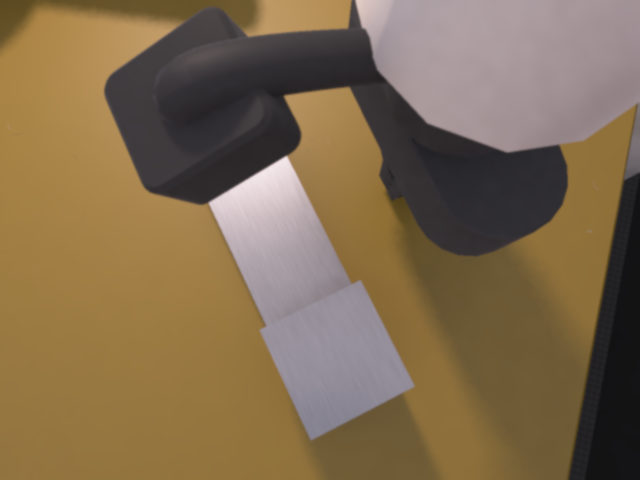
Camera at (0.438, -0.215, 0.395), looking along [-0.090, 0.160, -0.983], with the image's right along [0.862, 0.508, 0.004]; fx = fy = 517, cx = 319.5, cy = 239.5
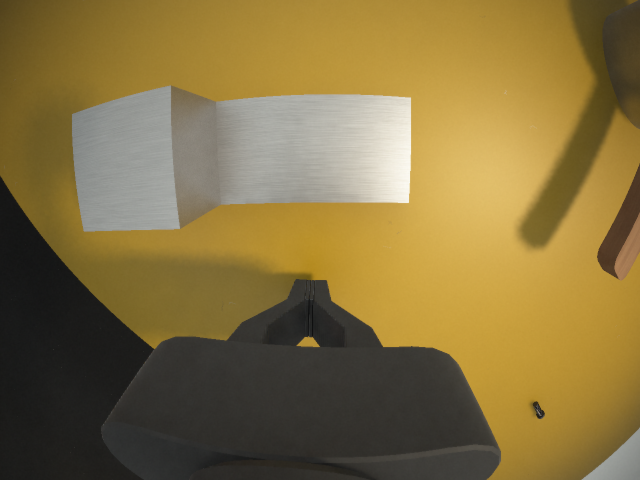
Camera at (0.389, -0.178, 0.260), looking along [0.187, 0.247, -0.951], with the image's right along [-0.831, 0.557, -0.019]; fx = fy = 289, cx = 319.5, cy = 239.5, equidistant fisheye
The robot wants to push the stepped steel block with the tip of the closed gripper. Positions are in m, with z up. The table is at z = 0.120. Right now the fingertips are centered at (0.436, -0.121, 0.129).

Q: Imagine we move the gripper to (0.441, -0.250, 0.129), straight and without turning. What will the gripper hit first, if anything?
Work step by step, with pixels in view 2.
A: Path of the gripper's tip: (310, 298) to (157, 99)
Height above the table: 0.009 m to 0.009 m
After 0.048 m, a finger hits the stepped steel block at (152, 228).
Answer: The stepped steel block

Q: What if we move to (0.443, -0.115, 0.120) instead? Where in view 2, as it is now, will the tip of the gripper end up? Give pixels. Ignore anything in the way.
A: (306, 304)
